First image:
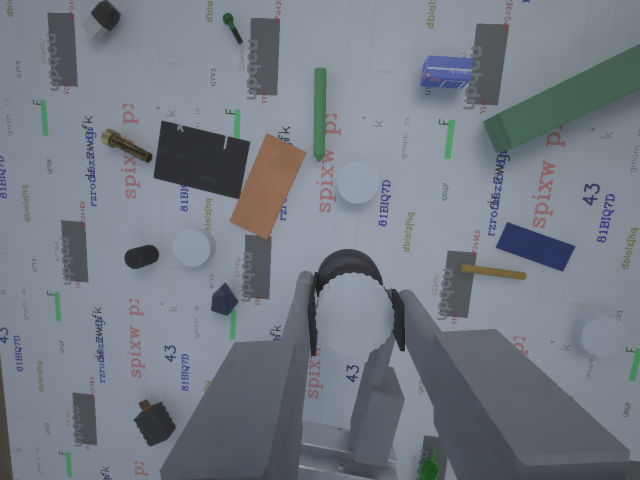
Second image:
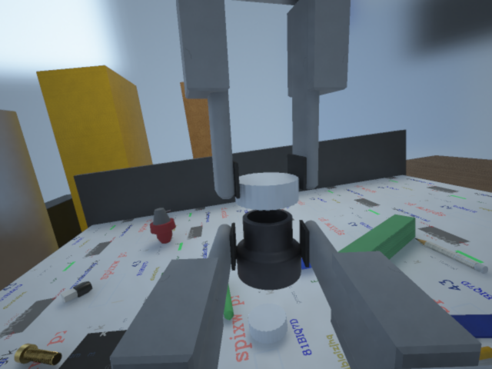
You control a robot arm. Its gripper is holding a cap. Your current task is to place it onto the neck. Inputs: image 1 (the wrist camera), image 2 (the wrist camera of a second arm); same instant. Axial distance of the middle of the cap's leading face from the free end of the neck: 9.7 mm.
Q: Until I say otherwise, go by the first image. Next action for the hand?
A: It's lined up and straight, so push it straight on.
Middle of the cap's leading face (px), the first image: [352, 307]
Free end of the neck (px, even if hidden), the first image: [351, 300]
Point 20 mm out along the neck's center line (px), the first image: [354, 316]
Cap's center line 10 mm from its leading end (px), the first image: [354, 316]
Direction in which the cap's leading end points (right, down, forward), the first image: [0.01, -0.19, 0.98]
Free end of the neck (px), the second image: [267, 215]
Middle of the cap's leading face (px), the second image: [266, 200]
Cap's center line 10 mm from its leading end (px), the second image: [266, 183]
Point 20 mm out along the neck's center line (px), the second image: [266, 182]
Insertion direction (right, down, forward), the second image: [0.05, 0.97, 0.23]
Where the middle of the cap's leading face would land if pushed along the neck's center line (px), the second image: [267, 215]
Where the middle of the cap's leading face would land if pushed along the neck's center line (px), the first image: [351, 300]

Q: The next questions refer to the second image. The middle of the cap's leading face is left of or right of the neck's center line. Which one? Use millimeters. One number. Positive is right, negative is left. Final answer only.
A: 0.0
